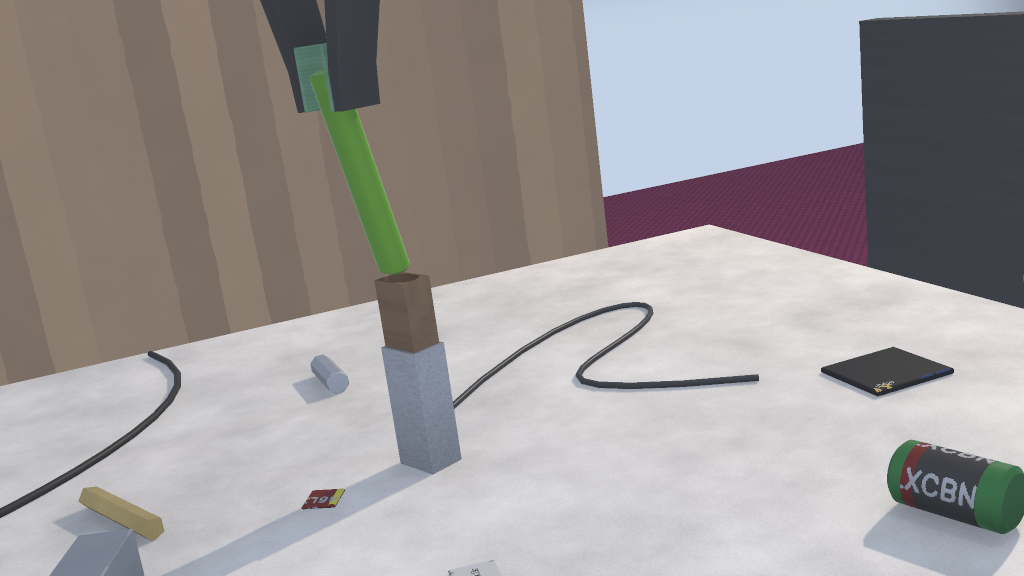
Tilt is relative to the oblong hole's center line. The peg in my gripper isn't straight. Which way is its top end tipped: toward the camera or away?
Toward the camera.
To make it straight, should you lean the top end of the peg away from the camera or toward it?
away
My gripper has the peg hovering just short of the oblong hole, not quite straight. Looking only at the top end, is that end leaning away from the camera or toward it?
Toward the camera.
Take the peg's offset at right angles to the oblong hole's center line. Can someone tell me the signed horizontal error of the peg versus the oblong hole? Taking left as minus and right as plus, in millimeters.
-2.2 mm
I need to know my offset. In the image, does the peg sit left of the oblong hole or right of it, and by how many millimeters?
Left of it, 2.2 mm
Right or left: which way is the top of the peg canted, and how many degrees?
Left, 10 degrees
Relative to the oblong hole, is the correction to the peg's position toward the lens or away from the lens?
Toward the lens
